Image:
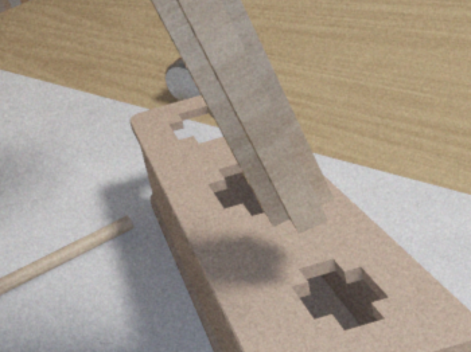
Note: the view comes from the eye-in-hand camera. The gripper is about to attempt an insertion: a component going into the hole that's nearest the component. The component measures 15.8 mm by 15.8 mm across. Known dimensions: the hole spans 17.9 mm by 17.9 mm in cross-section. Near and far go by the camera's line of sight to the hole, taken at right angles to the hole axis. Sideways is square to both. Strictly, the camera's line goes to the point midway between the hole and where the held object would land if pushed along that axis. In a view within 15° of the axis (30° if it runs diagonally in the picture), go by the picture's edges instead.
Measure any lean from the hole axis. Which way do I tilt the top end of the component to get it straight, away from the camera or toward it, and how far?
Away from the camera, 12.2 degrees
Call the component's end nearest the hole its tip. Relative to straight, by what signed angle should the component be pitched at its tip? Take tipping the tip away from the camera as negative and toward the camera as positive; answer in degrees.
+12.2°
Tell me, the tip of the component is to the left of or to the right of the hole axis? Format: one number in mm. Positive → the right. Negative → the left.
-6
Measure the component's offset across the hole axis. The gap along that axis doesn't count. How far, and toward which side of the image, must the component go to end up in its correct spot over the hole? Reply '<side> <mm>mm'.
right 6mm
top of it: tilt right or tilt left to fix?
right
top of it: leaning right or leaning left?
left
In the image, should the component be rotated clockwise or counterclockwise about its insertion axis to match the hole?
counterclockwise
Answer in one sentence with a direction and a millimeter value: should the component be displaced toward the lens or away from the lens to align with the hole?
It should be displaced 7 mm toward the lens.
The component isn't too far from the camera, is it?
Yes, it is.
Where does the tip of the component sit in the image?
[295, 202]
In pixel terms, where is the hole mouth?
[338, 291]
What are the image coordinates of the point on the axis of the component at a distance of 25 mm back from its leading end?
[258, 127]
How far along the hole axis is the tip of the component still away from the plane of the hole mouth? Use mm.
19 mm
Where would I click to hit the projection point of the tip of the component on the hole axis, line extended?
[325, 221]
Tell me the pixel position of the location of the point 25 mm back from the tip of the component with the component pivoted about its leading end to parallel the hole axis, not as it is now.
[277, 110]
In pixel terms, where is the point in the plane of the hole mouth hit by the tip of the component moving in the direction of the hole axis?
[308, 268]
